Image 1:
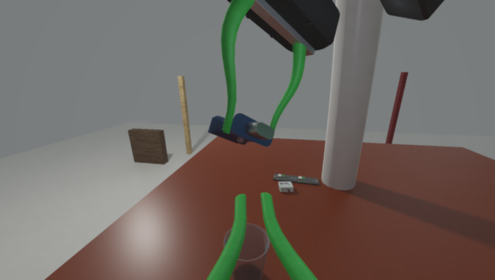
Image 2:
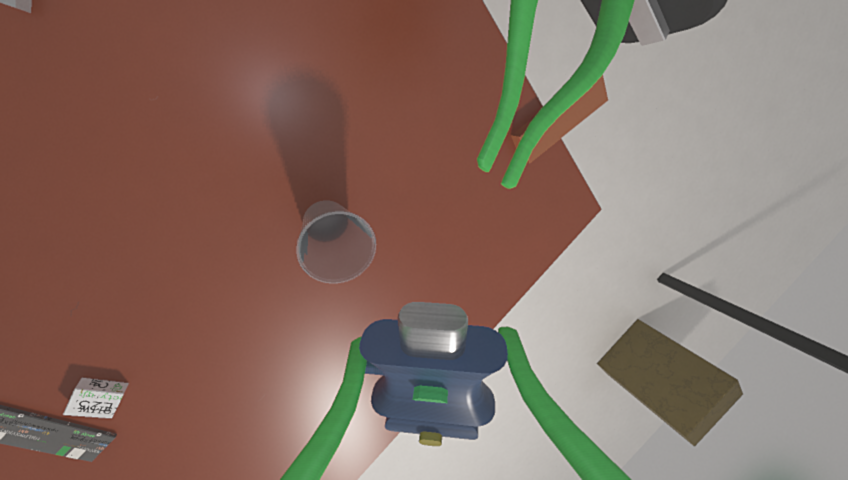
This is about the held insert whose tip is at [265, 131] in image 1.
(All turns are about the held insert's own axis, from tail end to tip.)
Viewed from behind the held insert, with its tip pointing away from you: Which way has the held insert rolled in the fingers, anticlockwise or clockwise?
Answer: anticlockwise

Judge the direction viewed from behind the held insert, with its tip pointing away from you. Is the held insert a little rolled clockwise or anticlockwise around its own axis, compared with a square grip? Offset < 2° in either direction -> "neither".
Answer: anticlockwise

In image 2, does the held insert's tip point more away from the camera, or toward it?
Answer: toward

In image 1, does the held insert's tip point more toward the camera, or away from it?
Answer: toward
